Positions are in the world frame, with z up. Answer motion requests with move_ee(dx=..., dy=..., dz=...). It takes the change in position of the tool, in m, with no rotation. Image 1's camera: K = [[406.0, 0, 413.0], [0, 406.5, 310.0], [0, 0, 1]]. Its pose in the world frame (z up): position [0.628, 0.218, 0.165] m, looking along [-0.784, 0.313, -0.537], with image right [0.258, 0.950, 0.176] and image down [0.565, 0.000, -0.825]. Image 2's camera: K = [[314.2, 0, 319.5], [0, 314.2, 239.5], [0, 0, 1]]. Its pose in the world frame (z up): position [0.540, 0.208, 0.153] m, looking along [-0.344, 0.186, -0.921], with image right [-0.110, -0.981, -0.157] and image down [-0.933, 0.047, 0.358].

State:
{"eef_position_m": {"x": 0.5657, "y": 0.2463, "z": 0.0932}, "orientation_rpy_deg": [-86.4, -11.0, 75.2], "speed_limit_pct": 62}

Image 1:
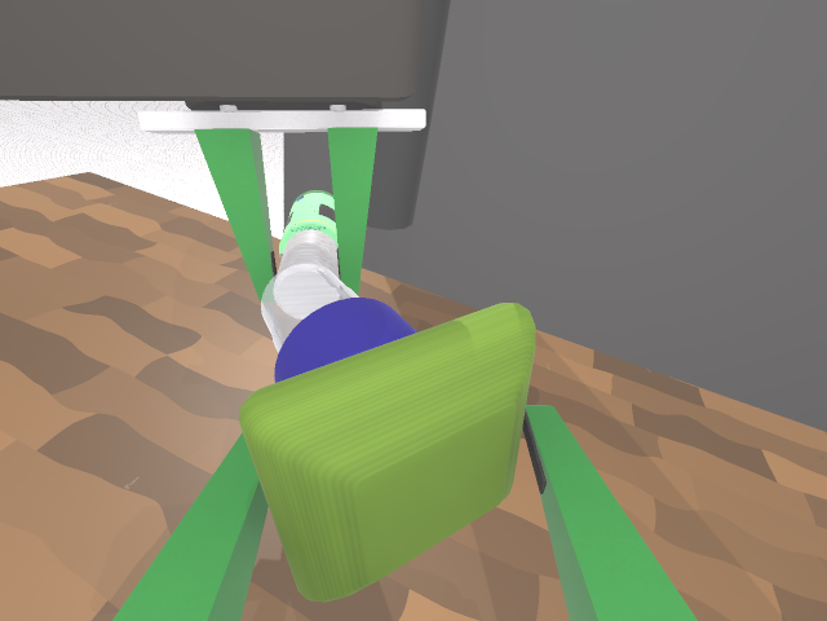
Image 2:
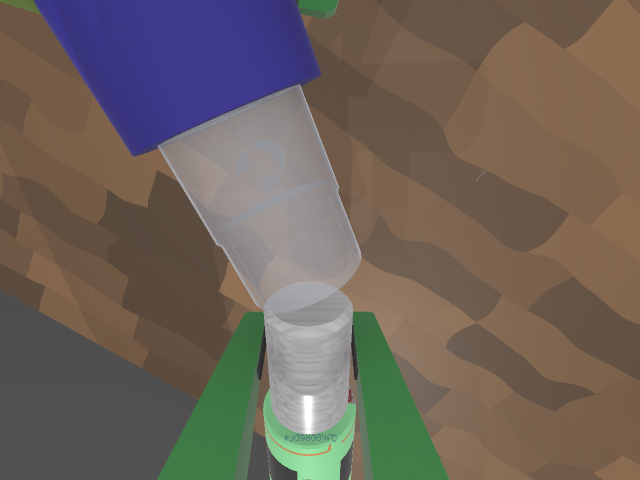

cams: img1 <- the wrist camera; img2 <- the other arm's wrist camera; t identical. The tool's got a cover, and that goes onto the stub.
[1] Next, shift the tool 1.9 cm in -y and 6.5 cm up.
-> move_ee(dx=0.0000, dy=-0.0190, dz=0.0650)

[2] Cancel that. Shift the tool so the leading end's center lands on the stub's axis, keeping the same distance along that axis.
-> move_ee(dx=0.0002, dy=0.0003, dz=-0.0040)

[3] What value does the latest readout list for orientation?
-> [-86.4, -11.0, 75.2]
